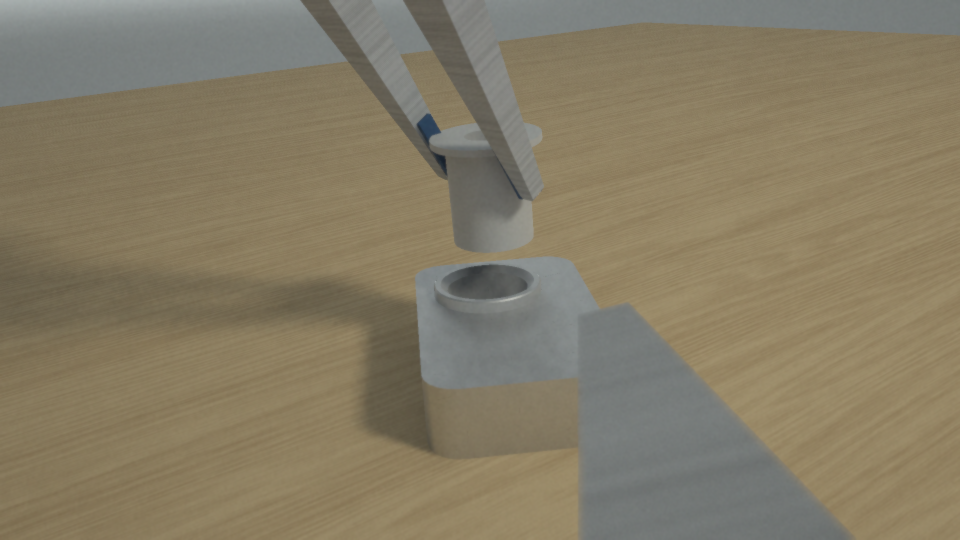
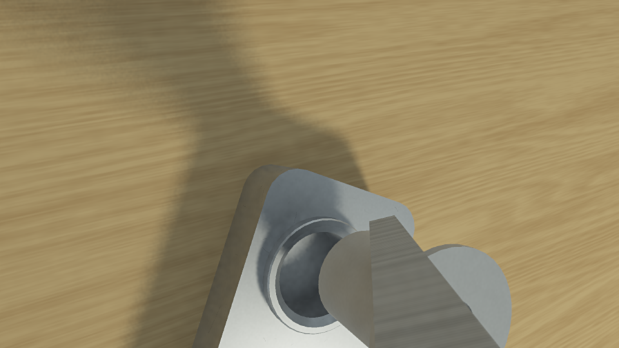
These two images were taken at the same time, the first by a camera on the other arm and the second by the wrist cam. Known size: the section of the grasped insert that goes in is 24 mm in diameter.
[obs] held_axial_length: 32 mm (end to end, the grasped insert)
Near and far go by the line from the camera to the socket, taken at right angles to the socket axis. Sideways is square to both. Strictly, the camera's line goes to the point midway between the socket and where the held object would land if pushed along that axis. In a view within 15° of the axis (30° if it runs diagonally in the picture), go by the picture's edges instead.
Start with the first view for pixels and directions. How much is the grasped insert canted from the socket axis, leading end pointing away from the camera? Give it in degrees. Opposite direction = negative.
+2
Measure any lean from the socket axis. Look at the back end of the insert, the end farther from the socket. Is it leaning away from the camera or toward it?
Toward it
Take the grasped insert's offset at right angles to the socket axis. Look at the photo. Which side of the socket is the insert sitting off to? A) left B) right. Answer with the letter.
B
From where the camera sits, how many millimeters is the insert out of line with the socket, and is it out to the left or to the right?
3 mm, to the right
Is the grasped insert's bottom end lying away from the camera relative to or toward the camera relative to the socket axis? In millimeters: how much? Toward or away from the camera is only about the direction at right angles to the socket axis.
4 mm away
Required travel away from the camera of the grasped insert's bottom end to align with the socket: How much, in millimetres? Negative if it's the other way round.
-4
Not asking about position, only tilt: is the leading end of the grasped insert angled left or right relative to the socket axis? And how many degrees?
2° right
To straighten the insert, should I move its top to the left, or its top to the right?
Top to the right
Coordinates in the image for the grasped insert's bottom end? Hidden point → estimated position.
(493, 237)
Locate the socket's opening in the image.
(487, 281)
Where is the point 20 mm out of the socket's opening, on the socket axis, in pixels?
(483, 217)
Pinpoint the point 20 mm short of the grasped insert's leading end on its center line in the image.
(488, 173)
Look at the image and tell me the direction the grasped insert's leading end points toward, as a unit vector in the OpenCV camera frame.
[0.08, 0.92, 0.39]
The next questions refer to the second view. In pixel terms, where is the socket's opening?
(323, 277)
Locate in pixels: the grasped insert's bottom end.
(361, 277)
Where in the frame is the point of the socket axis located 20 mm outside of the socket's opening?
(364, 302)
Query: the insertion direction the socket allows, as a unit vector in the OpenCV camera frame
[-0.46, -0.09, 0.89]
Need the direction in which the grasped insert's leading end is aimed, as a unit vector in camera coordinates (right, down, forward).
[-0.42, -0.12, 0.90]
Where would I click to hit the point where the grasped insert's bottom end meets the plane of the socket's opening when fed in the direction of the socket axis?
(337, 264)
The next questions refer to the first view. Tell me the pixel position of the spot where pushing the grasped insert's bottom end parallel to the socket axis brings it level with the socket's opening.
(495, 275)
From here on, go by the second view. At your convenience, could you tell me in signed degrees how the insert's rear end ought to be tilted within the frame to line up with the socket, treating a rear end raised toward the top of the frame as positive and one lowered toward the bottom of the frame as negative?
+3°
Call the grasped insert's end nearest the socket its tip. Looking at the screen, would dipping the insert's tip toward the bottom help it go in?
Yes
